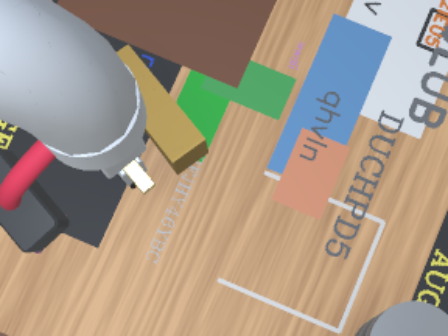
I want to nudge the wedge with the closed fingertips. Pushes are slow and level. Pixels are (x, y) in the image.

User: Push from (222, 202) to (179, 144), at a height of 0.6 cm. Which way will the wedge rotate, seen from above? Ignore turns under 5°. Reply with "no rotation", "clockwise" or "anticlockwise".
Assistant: no rotation

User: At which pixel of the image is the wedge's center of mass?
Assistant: (162, 120)

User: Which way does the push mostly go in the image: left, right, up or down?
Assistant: up
